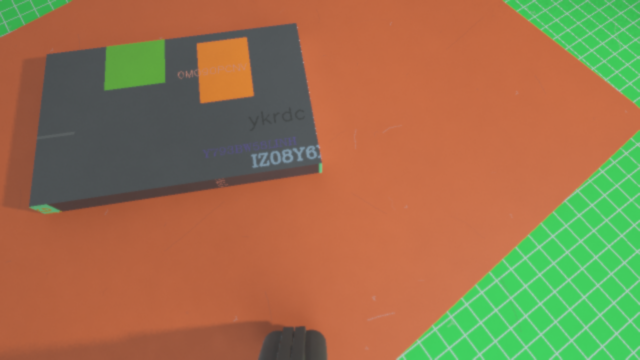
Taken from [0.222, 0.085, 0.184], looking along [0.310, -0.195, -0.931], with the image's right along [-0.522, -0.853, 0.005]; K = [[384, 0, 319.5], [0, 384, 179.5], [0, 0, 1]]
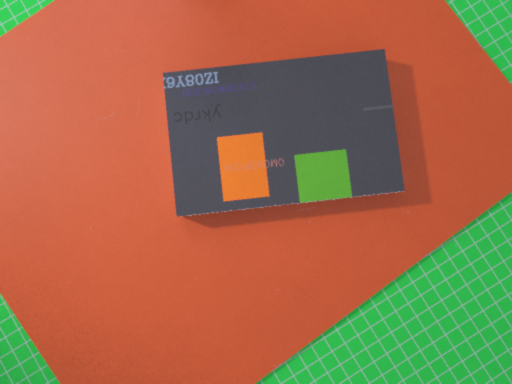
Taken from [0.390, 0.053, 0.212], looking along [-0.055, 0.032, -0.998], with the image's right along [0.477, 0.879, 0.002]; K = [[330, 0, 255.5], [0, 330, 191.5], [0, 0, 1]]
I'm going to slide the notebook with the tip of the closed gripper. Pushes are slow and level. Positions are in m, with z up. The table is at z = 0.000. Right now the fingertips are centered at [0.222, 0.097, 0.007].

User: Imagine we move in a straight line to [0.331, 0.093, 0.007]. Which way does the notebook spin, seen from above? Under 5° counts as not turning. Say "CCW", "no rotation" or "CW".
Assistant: no rotation
